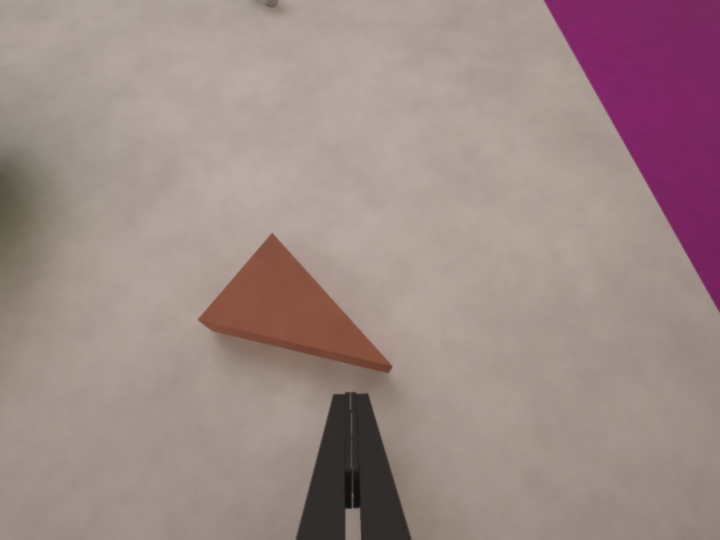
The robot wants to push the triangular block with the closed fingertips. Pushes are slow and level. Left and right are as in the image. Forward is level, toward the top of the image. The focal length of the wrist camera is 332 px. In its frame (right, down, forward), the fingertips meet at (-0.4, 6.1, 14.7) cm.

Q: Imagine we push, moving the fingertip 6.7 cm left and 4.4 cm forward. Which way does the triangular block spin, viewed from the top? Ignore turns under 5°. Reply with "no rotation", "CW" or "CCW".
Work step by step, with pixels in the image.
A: The push goes from (350, 407) to (218, 311).
In the image, it goes mostly left.
The center of mass is at (288, 308).
The push's line passes below the center of mass.
Pushing left, below the center of mass, turns it clockwise.
Answer: CW
